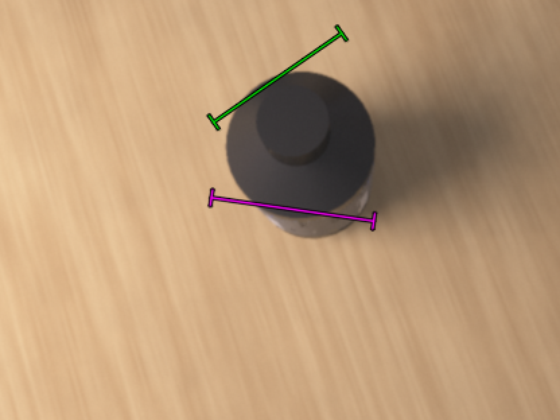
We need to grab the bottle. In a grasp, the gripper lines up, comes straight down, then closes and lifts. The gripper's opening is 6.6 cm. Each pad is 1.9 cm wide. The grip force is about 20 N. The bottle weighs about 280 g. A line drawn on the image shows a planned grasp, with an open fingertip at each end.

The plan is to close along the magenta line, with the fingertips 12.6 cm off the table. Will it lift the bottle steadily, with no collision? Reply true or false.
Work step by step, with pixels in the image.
Open fingertips: (211, 197) and (373, 221)
Way in: clear.
Between the pads: nothing. They close 0.7 cm to the side of it.
Answer: false
